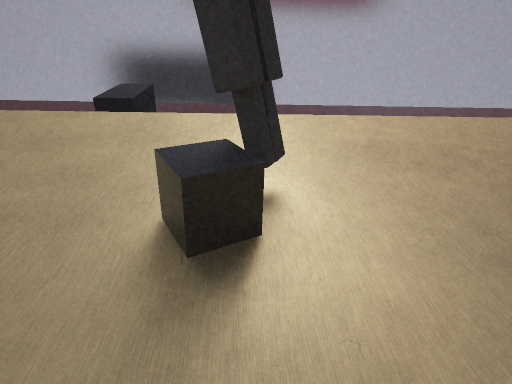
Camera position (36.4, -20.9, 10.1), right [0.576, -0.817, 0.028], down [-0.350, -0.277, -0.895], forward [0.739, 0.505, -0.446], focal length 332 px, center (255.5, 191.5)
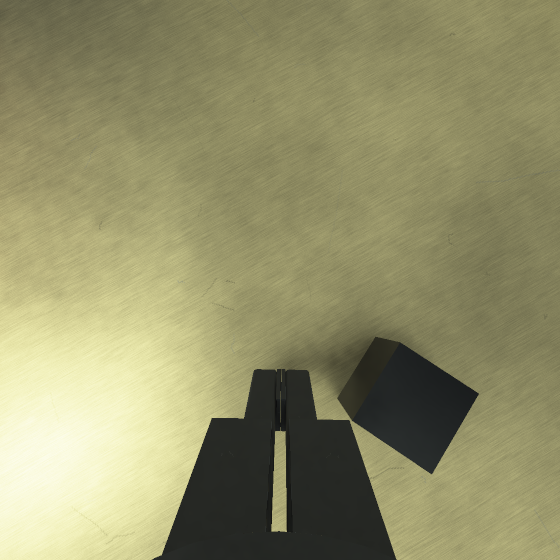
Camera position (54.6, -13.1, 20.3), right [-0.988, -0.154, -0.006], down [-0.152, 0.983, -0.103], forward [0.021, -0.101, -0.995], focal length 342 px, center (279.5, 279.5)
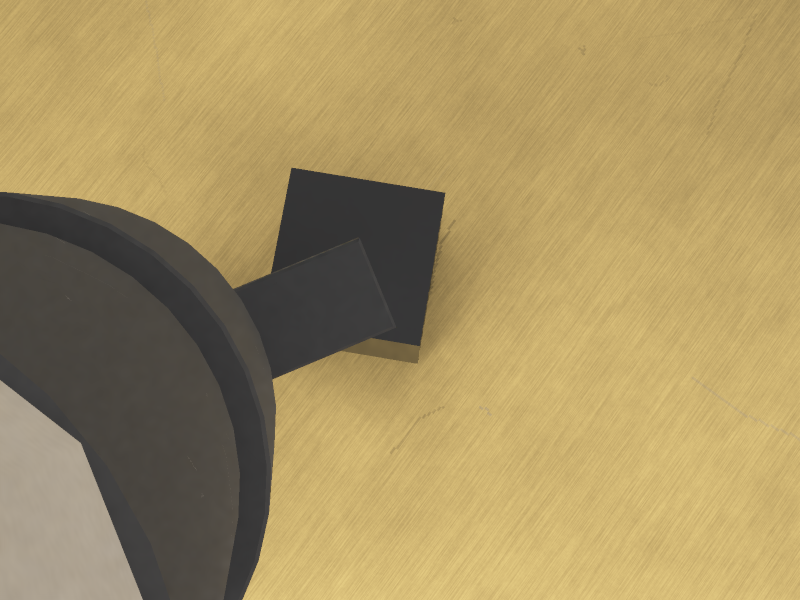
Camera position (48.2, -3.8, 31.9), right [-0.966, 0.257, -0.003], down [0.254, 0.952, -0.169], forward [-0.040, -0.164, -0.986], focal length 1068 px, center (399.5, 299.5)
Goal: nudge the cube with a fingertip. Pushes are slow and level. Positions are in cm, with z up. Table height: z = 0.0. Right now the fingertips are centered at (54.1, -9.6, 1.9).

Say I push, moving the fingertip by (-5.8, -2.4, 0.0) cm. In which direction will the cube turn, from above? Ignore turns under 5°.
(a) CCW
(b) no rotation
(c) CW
c
